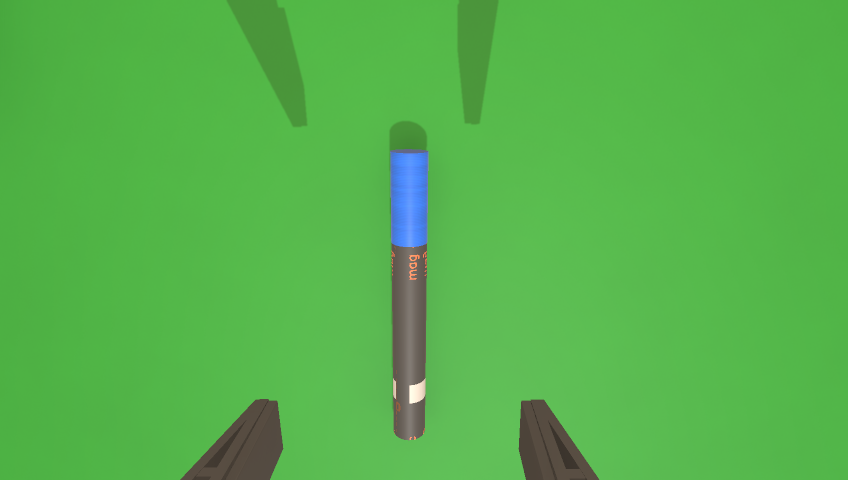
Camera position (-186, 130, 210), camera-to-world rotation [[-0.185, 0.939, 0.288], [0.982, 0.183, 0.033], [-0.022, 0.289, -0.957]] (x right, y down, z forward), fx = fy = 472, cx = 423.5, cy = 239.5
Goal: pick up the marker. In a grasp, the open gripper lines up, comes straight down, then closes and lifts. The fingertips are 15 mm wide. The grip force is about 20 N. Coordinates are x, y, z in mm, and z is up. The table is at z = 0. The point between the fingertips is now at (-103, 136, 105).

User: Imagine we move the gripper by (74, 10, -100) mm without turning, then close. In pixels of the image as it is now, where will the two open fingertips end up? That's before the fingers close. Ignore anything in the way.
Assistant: (346, 417) and (469, 417)

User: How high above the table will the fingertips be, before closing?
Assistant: 6 mm

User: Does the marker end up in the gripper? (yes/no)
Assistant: yes

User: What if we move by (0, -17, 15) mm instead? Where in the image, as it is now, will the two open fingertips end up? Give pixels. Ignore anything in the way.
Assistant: (187, 454) and (457, 455)

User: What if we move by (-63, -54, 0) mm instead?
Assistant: (68, 151) and (348, 147)

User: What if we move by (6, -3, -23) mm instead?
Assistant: (291, 391) and (491, 391)

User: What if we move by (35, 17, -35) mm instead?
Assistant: (349, 449) and (526, 449)

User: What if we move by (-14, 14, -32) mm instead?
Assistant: (358, 331) and (555, 330)

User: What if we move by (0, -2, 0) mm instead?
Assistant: (274, 423) and (513, 423)

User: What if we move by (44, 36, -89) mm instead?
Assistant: (406, 388) and (539, 388)

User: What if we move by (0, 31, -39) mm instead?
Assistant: (405, 364) and (588, 364)
